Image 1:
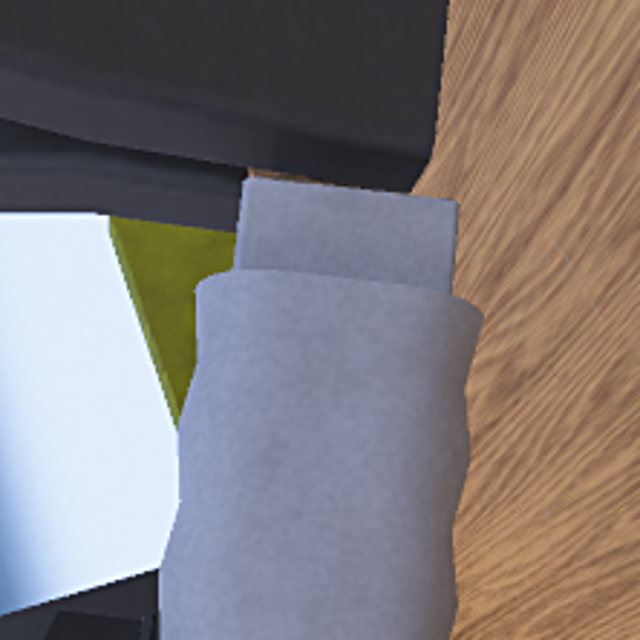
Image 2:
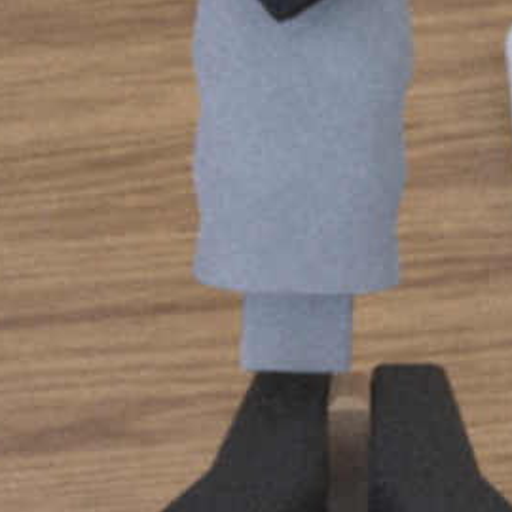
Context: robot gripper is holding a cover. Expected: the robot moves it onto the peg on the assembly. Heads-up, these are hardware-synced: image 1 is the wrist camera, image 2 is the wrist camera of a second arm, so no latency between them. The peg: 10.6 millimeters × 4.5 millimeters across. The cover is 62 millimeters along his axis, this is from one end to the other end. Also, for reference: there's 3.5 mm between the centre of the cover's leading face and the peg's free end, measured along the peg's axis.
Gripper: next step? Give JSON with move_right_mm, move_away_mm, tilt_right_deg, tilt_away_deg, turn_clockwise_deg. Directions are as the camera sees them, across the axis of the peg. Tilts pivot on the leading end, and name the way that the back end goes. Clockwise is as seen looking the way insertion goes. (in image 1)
{"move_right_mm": -3.6, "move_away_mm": 5.9, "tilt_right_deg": 1, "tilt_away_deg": -2, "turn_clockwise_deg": 5}
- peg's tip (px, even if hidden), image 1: [305, 202]
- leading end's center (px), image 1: [345, 213]
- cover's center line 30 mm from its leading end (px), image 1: [307, 559]
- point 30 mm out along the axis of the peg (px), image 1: [275, 524]
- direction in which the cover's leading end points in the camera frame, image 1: [0.12, -0.98, 0.17]
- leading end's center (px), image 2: [294, 346]
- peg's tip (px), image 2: [350, 383]
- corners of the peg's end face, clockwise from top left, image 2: [341, 371], [360, 371], [359, 396], [338, 396]
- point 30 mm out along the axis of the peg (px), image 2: [352, 114]
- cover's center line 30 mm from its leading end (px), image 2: [302, 77]
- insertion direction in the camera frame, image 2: [-0.02, 0.95, 0.31]
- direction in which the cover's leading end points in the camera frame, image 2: [-0.06, 0.94, 0.33]
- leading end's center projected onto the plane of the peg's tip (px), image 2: [295, 375]
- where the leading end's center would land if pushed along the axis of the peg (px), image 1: [348, 176]

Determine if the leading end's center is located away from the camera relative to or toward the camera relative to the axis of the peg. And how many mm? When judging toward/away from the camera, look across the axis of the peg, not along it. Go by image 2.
away, 3.0 mm

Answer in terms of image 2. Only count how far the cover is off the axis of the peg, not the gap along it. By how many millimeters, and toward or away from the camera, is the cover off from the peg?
3.0 mm away from the camera.
